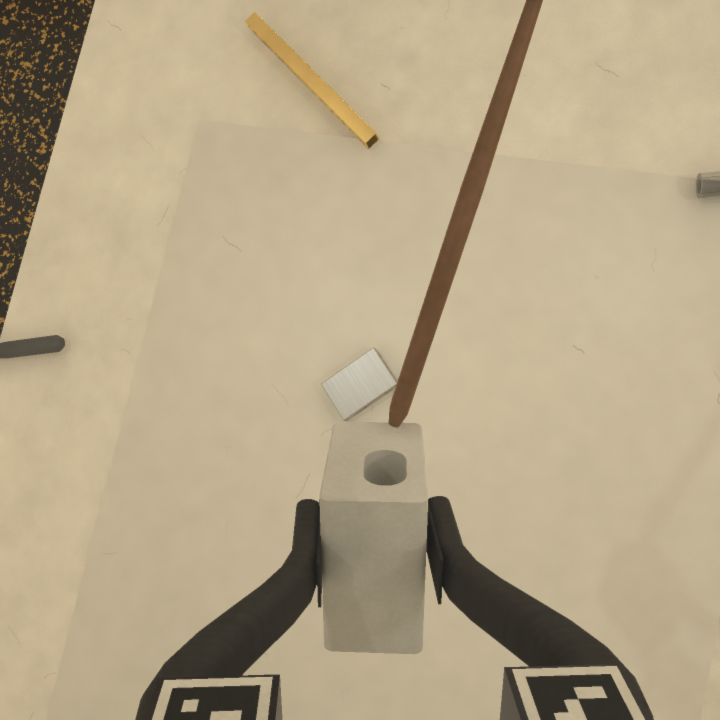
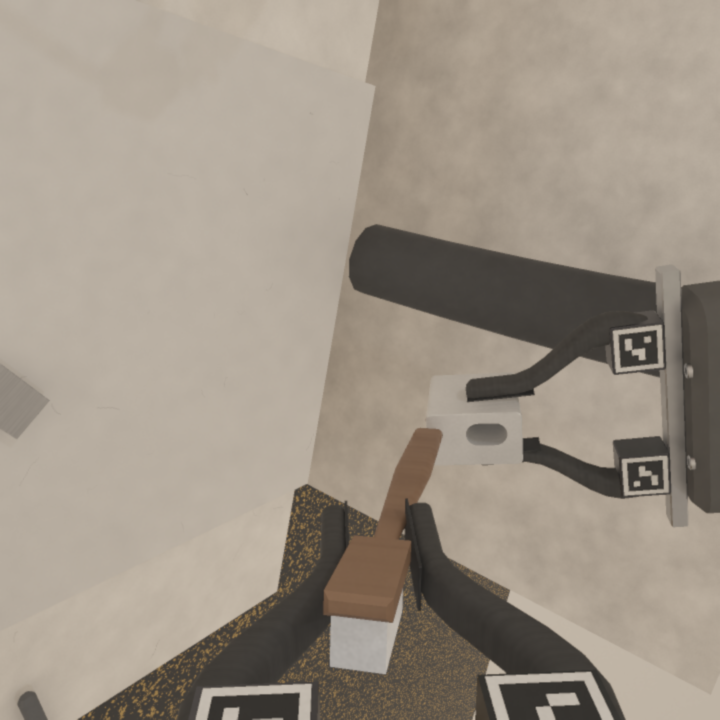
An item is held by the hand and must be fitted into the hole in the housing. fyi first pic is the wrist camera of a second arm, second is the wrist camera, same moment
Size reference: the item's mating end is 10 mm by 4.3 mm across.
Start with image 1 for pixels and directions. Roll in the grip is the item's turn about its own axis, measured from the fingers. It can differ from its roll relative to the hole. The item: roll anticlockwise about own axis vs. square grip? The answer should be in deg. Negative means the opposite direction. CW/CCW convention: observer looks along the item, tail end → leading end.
-3
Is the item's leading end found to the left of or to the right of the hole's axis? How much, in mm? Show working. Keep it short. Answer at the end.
Leading end at (394, 421), hole at (385, 466)
Gap along the axis ≈ 0.6 mm
Pushed straight in, it lands at (394, 423)
Its miss has a component of 8.8 px to the right
Scale that way ≈ 4.62 px/mm
Offset = 8.8 / 4.62 = 1.9 mm
Answer: right, 1.9 mm
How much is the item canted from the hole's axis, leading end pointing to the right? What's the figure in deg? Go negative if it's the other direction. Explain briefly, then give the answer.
Leading end at (394, 421)
50 mm back along its center line: (465, 209)
If it were straight, that would be at (398, 199)
The difference has a component of 67.6 px to the right
At about 4.92 px/mm, that's 67.6 / 4.92 = 13.7 mm
Its tail end leans asin(13.7 / 50) = 16° that way, so its leading end points to the left
Answer: -16
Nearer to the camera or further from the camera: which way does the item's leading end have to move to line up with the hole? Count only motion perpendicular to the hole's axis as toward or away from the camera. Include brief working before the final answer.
Image 1: leading end at (394, 421), hole at (385, 466)
Image 2: leading end at (429, 432), hole at (486, 434)
Let g be the gap along the axis, d the offset away from image 1's camera, and s the offset to the right in image 1
s ≈ 1.9 mm
In image 1 it looks 10.3 mm out along the axis: 0.87 g + 0.5 d = 10.3
In image 2 it looks -19.9 mm across the axis (right is positive): -1.0 d + 0.01 s = -19.9
Solving: g = 0.4 mm, d = 19.9 mm
Answer: nearer
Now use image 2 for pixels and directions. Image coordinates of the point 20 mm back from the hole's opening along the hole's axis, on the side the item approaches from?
(488, 463)
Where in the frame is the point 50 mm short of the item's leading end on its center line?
(414, 468)
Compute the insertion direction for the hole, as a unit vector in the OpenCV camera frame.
[0.15, -0.36, 0.92]
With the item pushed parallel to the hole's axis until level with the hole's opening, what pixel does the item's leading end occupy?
(429, 431)
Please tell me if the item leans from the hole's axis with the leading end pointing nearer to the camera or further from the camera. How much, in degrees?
further, 16°
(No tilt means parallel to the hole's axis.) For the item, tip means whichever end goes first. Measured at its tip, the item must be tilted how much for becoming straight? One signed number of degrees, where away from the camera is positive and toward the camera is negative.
-16°
